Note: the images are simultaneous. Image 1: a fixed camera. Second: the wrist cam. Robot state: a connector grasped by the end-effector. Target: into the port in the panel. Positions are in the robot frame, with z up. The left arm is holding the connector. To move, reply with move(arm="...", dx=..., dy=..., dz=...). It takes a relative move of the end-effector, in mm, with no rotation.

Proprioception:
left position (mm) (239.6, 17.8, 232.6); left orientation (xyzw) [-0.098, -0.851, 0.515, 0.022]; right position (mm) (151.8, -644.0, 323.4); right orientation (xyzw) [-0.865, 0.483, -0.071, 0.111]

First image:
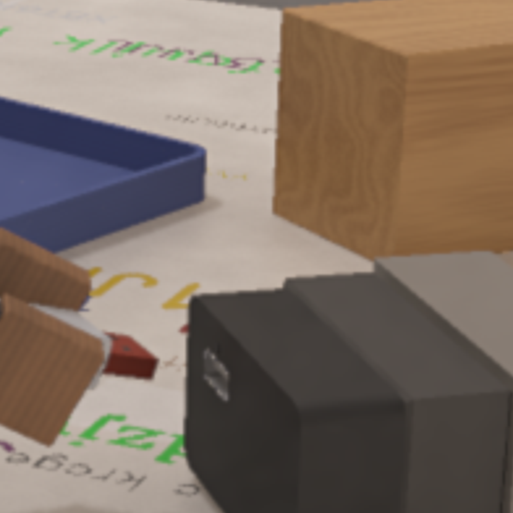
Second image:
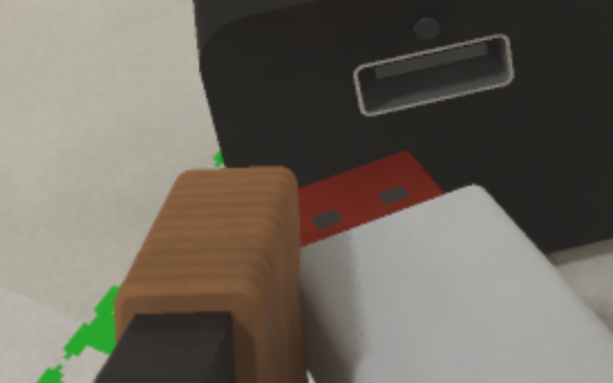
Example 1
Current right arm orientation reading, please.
[-0.865, 0.483, -0.071, 0.111]

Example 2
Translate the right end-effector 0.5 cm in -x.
move(arm="right", dx=-5.0, dy=0.0, dz=0.0)
